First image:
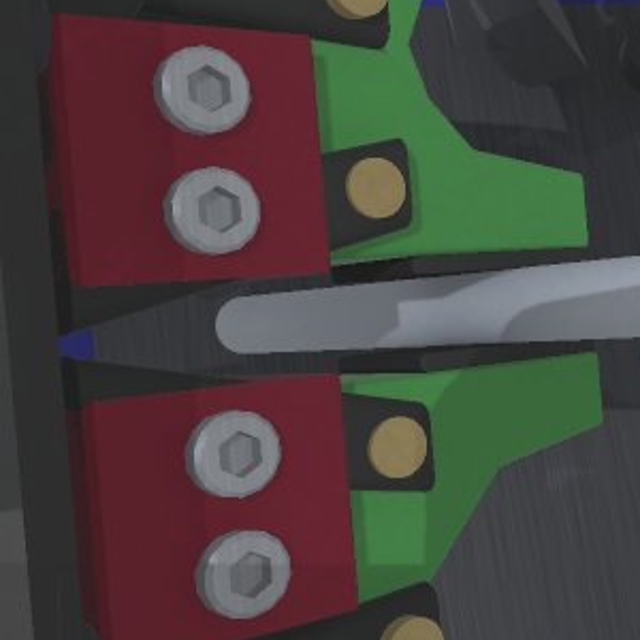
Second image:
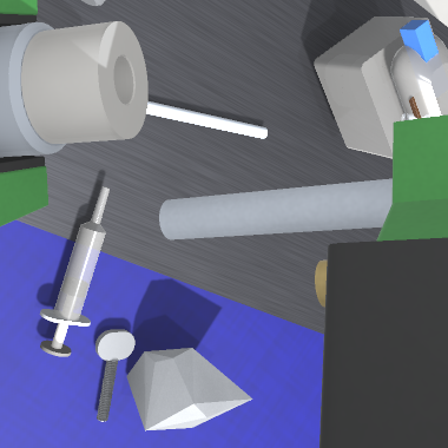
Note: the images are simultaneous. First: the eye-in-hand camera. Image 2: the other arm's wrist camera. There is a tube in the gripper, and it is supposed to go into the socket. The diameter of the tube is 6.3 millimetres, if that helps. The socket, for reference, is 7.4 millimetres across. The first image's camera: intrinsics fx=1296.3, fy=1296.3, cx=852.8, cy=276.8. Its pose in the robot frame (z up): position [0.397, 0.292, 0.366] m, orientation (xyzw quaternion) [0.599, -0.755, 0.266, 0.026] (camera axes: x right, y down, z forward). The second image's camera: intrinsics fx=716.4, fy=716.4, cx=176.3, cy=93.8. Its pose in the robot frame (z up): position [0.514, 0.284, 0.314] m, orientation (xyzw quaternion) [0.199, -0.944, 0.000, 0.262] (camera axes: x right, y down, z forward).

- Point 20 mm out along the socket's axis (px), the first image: (478, 203)
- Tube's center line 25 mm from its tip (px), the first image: (360, 316)
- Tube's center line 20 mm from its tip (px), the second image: (286, 210)
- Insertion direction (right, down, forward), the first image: [-0.77, -0.15, 0.62]
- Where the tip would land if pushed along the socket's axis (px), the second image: (153, 220)
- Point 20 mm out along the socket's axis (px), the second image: (252, 67)
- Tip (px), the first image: (244, 325)

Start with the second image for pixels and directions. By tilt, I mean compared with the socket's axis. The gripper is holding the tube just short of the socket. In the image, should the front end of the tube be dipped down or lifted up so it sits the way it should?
up

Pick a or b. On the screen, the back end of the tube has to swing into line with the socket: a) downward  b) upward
a

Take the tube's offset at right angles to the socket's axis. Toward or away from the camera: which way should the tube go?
Toward the camera

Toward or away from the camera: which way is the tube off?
Away from the camera
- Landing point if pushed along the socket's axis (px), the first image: (232, 320)

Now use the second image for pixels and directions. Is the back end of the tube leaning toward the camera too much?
Yes
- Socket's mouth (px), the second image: (124, 80)
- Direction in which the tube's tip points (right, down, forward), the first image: [-0.76, 0.06, 0.65]
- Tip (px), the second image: (170, 219)
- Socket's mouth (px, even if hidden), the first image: (381, 184)
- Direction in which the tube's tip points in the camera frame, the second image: [-0.84, 0.16, 0.52]
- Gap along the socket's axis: 2.9 mm

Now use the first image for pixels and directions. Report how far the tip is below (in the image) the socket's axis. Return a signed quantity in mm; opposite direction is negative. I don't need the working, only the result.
19.8

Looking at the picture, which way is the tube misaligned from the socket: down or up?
Down
